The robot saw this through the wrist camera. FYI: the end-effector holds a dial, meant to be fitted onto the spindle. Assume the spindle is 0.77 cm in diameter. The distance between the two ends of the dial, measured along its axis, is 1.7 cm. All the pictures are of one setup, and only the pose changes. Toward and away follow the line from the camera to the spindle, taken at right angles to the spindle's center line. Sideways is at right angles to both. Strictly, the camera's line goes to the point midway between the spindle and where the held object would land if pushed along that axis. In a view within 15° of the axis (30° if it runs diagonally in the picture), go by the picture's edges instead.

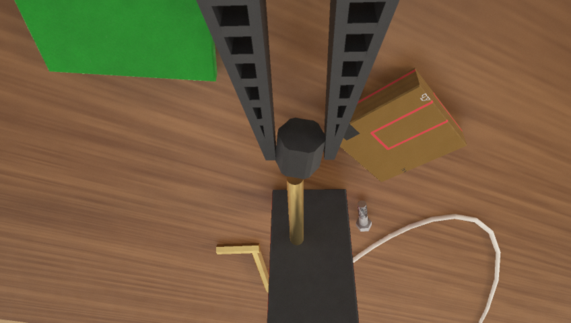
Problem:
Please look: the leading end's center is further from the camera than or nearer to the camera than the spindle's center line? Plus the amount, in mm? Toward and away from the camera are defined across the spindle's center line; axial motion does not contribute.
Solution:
0 mm

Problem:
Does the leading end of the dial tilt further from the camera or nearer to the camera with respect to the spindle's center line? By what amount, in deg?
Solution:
0°

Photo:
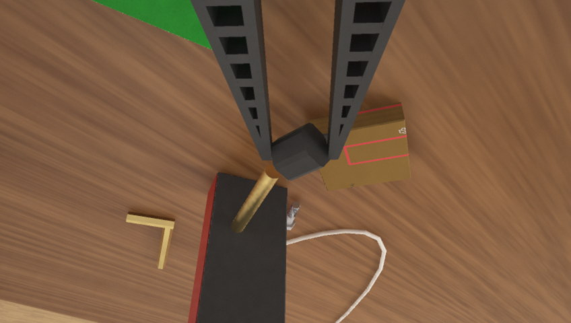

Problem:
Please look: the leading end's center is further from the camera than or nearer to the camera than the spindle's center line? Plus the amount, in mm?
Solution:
nearer, 3 mm

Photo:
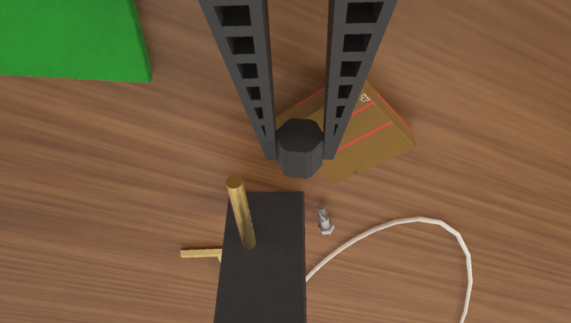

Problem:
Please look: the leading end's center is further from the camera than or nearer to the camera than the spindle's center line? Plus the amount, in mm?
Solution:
0 mm

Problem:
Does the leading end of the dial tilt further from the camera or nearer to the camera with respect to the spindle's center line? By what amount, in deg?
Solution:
0°

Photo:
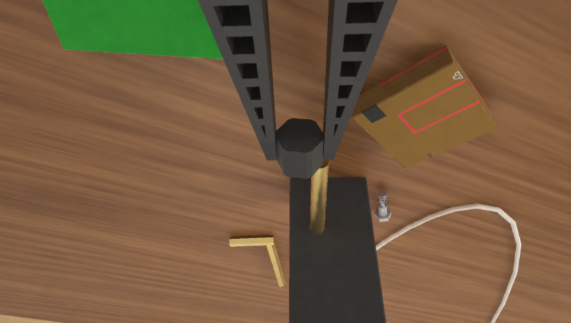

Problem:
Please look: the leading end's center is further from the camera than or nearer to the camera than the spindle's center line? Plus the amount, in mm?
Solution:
nearer, 1 mm

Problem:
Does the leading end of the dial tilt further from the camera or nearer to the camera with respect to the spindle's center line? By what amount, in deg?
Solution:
0°

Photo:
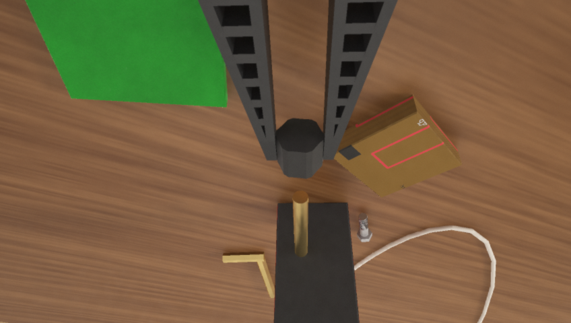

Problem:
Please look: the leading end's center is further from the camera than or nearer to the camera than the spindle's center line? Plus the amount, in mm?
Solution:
0 mm

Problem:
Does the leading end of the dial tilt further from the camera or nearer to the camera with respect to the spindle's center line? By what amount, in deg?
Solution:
0°

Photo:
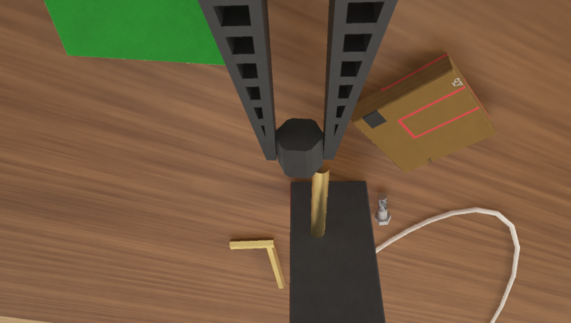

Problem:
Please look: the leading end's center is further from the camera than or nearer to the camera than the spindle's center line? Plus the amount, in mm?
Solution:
nearer, 1 mm

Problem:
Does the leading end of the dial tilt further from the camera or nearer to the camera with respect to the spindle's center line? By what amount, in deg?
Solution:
nearer, 2°

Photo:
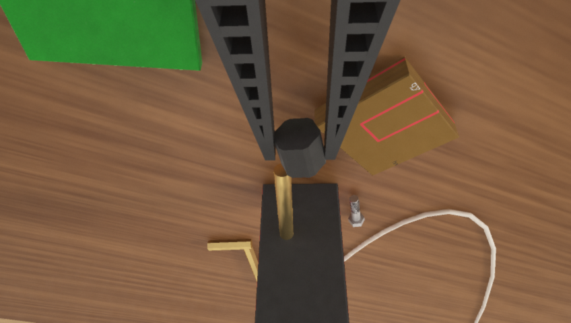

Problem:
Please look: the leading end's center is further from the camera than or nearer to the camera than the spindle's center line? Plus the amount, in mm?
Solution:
nearer, 1 mm

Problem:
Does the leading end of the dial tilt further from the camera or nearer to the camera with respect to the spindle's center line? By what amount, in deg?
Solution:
nearer, 4°
